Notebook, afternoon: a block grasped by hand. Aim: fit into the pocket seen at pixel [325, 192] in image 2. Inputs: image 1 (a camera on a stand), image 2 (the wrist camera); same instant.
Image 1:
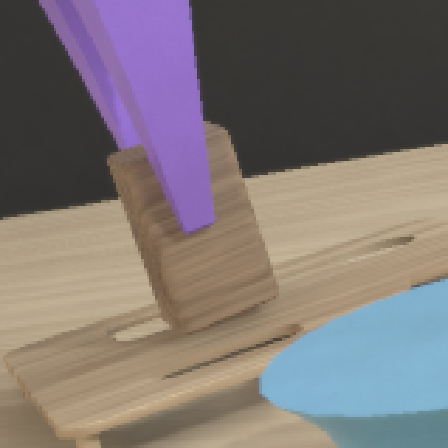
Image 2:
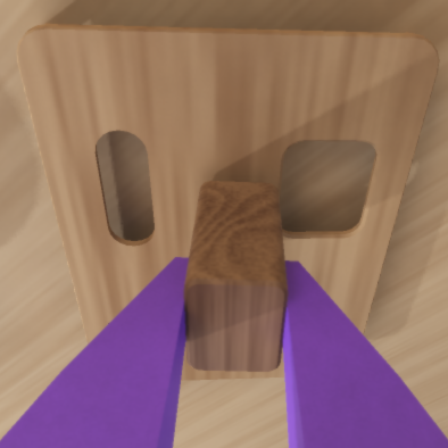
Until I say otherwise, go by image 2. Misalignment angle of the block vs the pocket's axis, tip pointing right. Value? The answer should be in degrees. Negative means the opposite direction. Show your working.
Tip at (238, 223)
30 mm back along its center line: (236, 286)
If it were straight, that would be at (244, 293)
The difference has a component of 6.0 px left
At about 3.93 px/mm, that's 6.0 / 3.93 = 1.5 mm
Its rear end leans asin(1.5 / 30) = 3° that way, so its tip points right
Answer: 3

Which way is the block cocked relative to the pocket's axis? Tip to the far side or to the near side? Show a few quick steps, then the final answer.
Tip at (238, 223)
30 mm back along its center line: (236, 286)
If it were straight, that would be at (244, 293)
The difference has a component of 8.3 px to the near side
At about 2.89 px/mm, that's 8.3 / 2.89 = 2.9 mm
Its rear end leans asin(2.9 / 30) = 6° that way, so its tip points to the far side
Answer: far side

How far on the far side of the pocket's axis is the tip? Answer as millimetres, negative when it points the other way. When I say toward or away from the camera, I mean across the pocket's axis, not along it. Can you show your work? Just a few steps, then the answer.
Image 2: tip at (238, 223), pocket at (325, 192)
Image 1: tip at (221, 308), pocket at (170, 316)
Let g be the gap along the axis, d the offset away from image 2's camera, and s the offset to the right in image 2
s ≈ -27.1 mm
In image 2 it looks 0.1 mm out along the axis: 0.58 g + 0.81 d + 0.12 s = 0.1
In image 1 it looks -1.6 mm out along the axis: 0.98 g + 0.09 d + 0.19 s = -1.6
Solving: g = 3.5 mm, d = 1.7 mm
Answer: 1.7

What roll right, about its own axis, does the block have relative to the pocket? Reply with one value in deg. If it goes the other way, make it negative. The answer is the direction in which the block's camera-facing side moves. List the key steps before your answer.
Across its tip, its midline runs from (203, 222) to (273, 224)
Matched to the pocket, that would run from (203, 222) to (273, 224)
So it's rolled about 0°
Answer: 0

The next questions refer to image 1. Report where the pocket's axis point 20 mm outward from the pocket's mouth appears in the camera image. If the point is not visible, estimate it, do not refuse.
(151, 246)

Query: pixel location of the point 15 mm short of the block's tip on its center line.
(203, 255)

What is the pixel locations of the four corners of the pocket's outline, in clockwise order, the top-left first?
(104, 327), (213, 291), (239, 304), (123, 342)

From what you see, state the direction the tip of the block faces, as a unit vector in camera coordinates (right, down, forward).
[0.28, 0.93, 0.24]

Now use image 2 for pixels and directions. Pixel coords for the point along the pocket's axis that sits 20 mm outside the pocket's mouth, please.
(339, 234)

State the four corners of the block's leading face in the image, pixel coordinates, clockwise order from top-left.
(202, 181), (276, 184), (270, 260), (203, 258)

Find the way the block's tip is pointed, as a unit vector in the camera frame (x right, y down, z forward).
[-0.01, -0.60, 0.80]

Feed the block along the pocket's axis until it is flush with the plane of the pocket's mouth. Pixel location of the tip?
(237, 216)

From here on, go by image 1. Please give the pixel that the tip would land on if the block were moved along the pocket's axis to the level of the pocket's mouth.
(225, 320)
